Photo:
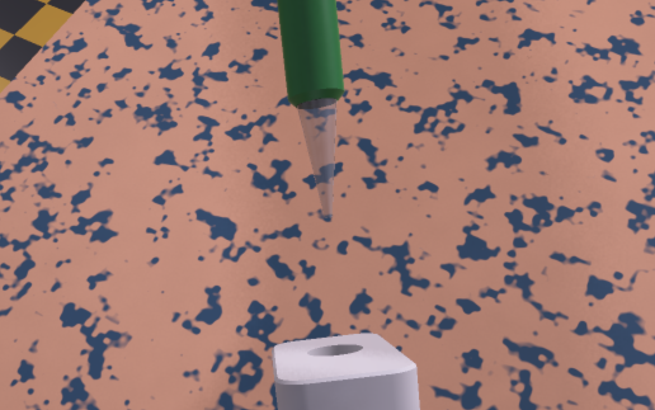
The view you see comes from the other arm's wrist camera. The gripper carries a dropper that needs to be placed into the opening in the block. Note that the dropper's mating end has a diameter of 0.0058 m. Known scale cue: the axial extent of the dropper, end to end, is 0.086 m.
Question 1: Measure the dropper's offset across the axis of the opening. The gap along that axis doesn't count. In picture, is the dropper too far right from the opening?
Yes
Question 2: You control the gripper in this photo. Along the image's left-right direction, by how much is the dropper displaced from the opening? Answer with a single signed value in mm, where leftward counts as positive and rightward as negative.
-1.0 mm
